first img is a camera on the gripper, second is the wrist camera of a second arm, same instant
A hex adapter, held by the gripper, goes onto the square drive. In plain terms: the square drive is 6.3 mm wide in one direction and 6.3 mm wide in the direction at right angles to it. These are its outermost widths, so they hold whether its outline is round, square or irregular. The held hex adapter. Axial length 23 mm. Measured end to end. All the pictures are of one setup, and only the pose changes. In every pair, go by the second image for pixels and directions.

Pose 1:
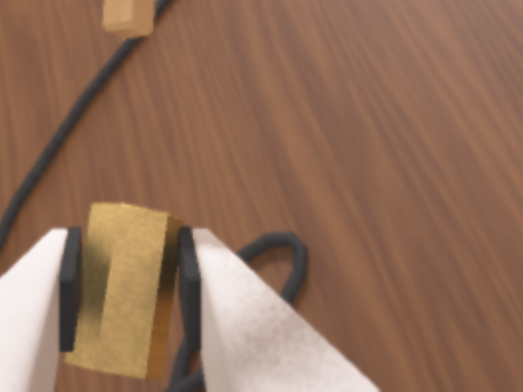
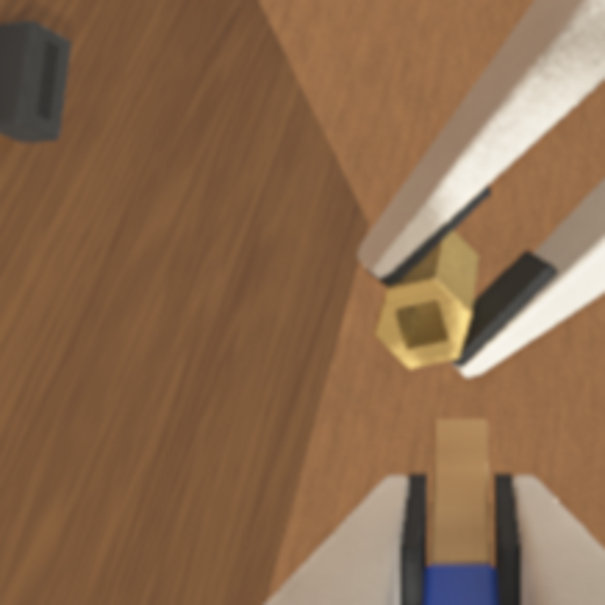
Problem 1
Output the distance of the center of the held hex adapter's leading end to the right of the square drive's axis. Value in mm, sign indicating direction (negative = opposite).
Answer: -5.7

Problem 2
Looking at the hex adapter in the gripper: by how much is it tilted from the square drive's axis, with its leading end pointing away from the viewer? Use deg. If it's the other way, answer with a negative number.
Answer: -4

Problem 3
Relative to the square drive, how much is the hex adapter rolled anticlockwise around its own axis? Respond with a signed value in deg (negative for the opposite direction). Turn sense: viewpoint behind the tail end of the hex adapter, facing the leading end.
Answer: -15

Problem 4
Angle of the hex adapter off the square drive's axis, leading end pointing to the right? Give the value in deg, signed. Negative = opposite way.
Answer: -4

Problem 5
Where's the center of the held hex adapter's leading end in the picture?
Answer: (421, 324)

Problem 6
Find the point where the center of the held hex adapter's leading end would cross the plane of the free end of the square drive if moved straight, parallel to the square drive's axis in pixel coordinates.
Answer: (415, 436)

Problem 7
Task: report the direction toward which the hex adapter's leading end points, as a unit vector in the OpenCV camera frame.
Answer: [-0.06, 0.21, -0.97]

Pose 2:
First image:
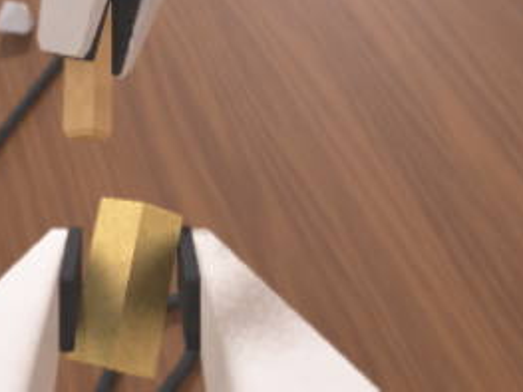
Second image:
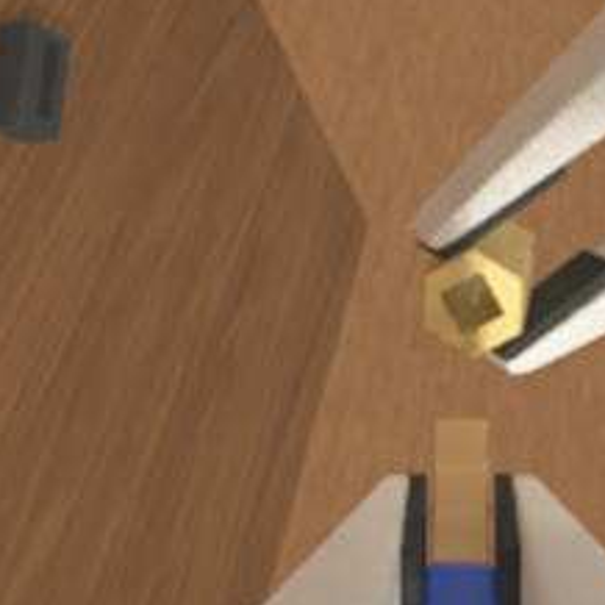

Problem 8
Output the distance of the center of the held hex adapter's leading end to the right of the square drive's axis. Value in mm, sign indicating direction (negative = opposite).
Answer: 1.6

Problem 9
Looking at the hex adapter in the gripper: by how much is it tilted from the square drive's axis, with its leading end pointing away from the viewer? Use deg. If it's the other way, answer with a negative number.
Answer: -10

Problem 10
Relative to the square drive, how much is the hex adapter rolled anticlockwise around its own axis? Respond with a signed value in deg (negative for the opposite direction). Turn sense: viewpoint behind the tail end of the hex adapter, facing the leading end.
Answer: -30

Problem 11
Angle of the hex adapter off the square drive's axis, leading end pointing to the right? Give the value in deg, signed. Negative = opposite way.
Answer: -7

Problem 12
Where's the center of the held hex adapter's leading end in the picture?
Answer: (472, 304)

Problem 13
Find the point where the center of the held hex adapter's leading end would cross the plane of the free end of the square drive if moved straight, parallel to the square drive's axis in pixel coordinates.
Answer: (472, 356)

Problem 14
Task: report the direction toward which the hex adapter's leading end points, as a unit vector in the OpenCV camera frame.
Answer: [-0.12, 0.12, -0.99]

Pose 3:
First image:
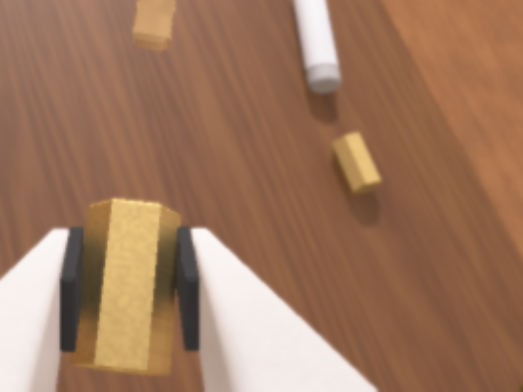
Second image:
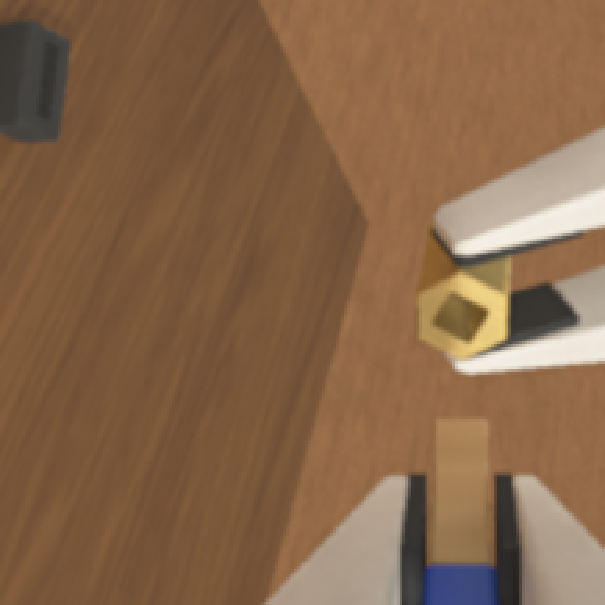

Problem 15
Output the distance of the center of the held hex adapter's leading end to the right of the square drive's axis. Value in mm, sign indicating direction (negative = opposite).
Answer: 0.0

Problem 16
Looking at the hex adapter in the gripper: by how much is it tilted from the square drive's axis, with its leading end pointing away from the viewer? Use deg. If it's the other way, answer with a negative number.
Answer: 3

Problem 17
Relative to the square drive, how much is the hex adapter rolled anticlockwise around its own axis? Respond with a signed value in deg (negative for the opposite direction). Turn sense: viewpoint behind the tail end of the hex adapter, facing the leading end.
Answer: 29

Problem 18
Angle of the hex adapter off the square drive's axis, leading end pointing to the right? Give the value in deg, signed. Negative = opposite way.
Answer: -4

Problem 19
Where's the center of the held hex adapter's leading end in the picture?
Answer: (460, 317)

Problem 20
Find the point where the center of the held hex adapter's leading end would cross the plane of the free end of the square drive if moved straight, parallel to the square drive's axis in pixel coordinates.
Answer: (460, 426)

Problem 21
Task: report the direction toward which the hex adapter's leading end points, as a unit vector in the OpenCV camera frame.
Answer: [-0.07, 0.34, -0.94]
